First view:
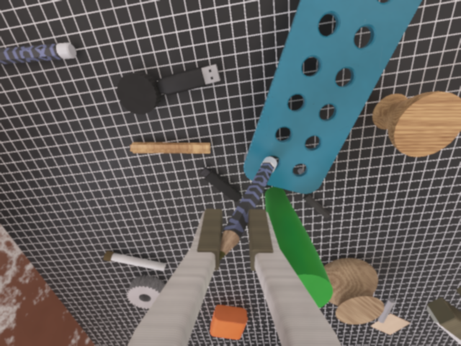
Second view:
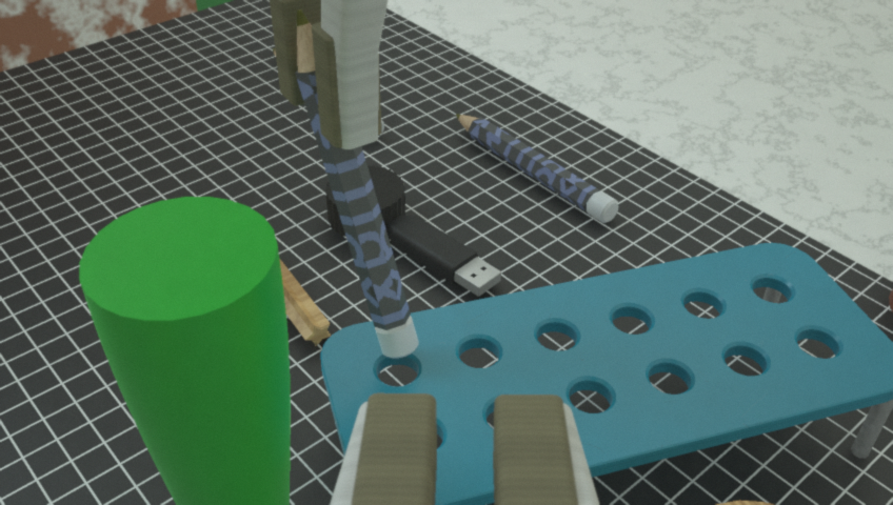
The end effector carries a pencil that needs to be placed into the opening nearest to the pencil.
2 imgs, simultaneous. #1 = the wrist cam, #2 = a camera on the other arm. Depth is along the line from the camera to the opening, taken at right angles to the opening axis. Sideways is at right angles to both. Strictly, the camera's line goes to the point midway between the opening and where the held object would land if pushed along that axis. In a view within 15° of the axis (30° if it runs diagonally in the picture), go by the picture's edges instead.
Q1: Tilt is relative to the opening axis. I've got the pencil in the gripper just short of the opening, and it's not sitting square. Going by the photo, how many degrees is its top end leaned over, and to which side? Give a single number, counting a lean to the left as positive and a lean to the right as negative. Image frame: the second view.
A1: 13°
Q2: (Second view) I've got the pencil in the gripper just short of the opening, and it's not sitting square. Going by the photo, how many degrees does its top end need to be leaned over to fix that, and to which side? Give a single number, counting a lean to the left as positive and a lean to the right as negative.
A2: -13°
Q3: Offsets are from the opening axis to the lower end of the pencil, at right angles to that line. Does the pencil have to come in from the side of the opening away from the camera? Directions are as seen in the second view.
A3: Yes
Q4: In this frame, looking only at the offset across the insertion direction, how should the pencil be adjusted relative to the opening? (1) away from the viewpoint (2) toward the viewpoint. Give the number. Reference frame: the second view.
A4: 2
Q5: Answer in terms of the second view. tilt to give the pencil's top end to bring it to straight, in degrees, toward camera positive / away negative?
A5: +17°
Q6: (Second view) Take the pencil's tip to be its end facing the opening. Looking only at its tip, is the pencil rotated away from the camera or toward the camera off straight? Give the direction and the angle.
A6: Toward the camera, 17°
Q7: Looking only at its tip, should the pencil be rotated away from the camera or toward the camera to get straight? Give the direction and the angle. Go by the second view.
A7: Away from the camera, 17°
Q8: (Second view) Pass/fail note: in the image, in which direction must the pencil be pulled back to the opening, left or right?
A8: Left
